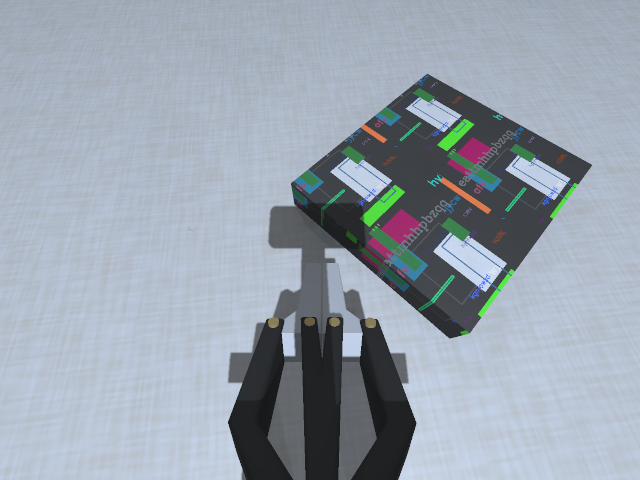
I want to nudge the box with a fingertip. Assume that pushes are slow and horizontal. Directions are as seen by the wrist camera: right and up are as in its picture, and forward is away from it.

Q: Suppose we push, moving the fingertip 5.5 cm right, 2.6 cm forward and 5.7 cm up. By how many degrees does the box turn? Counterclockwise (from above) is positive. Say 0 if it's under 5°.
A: -8

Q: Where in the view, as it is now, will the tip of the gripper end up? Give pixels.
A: (402, 186)
